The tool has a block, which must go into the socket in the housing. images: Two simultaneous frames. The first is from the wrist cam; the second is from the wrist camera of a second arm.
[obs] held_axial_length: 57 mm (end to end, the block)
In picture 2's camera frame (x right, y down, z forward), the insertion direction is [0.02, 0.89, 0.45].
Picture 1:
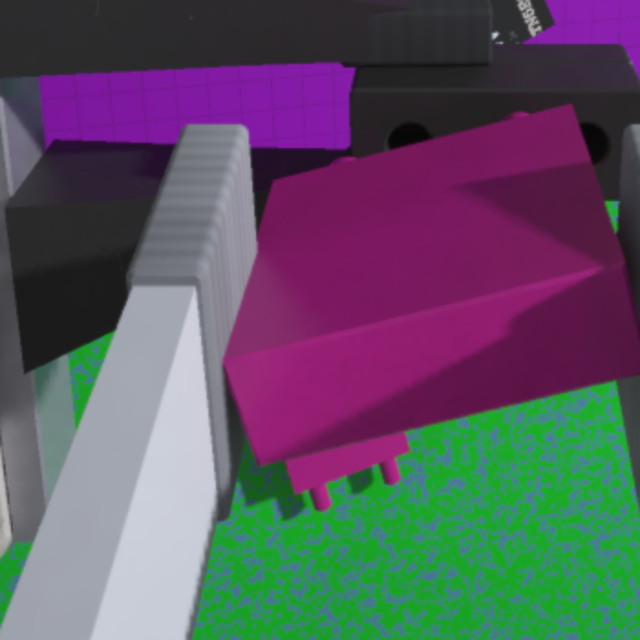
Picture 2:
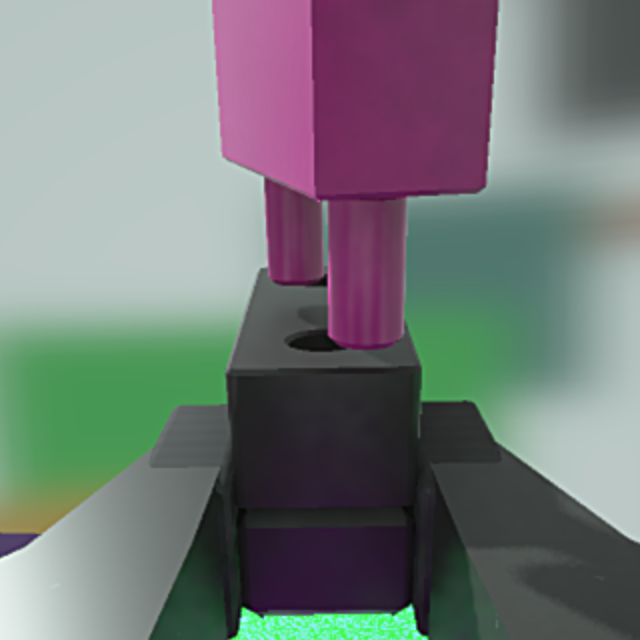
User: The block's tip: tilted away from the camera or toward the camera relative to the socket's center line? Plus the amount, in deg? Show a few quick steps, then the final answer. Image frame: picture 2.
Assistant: If it were straight, the block would be seen about 76° from end-on
It's seen about 76° from end-on
Its tail end leans 76 - 76 = 0°
So: 0°

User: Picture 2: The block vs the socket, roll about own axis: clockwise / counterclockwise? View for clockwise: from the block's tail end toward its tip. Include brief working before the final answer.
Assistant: Across its tip, its midline runs from (296, 310) to (355, 305)
Matched to the socket, that would run from (295, 308) to (356, 307)
So it's rolled about 15° counterclockwise
So: counterclockwise

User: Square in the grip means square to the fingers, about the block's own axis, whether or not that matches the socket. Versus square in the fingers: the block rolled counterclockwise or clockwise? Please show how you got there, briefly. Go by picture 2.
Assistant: Across its tip, its midline runs from (296, 310) to (355, 305)
Square in the fingers, that would run from (295, 308) to (356, 307)
So it's rolled about 15° counterclockwise
So: counterclockwise

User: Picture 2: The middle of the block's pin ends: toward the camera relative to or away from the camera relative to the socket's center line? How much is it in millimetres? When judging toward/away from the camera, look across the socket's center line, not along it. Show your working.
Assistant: Picture 2: tip at (326, 307), socket at (322, 306)
Picture 1: tip at (433, 153), socket at (497, 146)
Let g be the gap along the axis, d the offset away from picture 2's camera, and s the offset to the right in picture 2
s ≈ 0.3 mm
In picture 2 it looks -0.1 mm out along the axis: 0.97 g + 0.25 d = -0.1
In picture 1 it looks -8.1 mm across the axis (right is positive): 0.99 d - 0.12 s = -8.1
Solving: g = 2.0 mm, d = -8.1 mm
So: 8.1 mm toward

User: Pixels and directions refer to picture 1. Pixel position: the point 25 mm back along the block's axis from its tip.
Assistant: (434, 229)

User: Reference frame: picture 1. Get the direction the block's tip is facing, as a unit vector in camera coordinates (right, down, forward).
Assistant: [-0.01, -0.35, 0.94]

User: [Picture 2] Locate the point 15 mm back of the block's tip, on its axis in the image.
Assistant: (323, 116)

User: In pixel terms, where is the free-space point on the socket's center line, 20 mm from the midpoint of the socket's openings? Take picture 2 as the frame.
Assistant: (318, 73)

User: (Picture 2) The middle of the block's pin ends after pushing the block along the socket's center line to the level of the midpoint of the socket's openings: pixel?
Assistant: (326, 330)

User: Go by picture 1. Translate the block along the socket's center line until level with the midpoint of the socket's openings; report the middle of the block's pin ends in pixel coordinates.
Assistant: (433, 148)
